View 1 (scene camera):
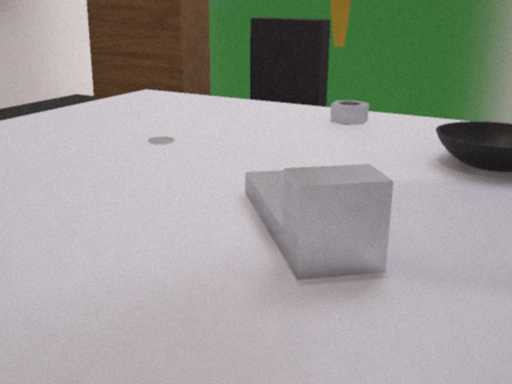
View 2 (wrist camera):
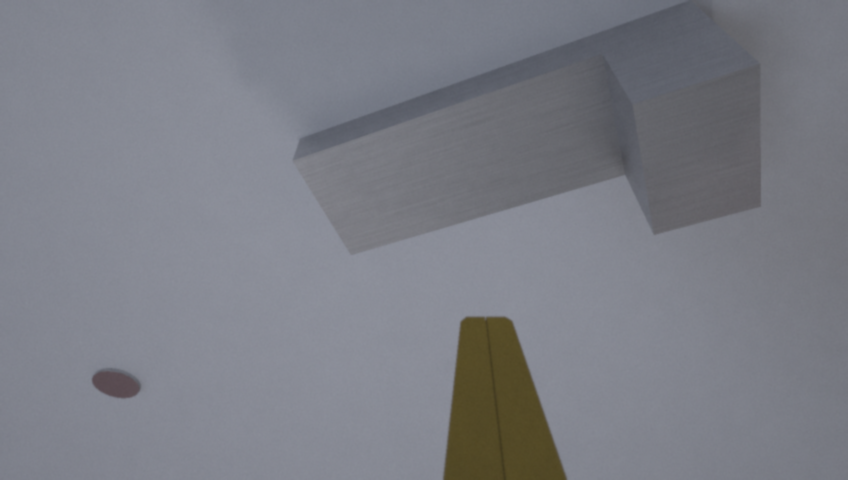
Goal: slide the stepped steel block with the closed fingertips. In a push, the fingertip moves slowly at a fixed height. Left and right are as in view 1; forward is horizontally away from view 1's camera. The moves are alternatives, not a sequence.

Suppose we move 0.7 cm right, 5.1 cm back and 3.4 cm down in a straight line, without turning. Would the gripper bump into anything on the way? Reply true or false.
false

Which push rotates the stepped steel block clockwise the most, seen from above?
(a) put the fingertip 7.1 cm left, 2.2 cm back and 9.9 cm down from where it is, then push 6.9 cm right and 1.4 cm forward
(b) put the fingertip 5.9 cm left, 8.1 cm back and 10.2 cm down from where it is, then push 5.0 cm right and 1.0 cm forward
(a)

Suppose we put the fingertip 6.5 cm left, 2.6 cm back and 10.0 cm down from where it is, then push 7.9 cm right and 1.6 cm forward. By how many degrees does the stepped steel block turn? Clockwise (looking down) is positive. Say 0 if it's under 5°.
46
